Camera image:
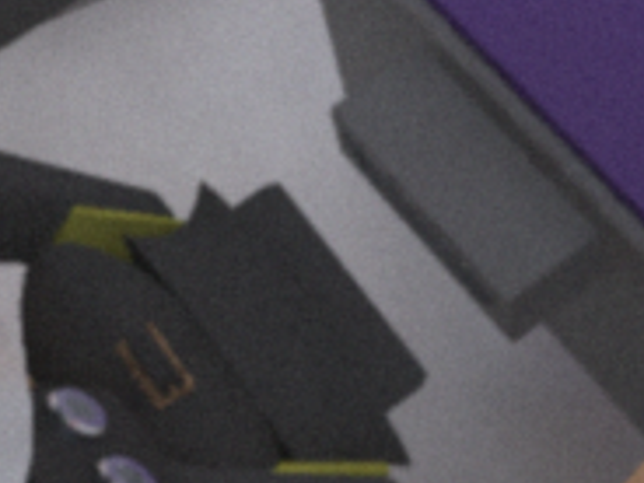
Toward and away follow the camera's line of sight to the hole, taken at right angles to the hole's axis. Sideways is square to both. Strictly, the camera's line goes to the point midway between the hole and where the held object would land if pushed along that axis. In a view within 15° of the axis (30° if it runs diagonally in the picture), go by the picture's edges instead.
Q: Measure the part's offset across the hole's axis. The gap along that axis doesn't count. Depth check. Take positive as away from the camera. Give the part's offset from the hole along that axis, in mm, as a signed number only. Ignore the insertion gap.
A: +3
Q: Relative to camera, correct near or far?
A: Near
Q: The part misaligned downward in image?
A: Yes
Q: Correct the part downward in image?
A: No
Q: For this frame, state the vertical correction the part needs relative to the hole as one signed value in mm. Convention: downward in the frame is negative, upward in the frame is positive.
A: +1 mm
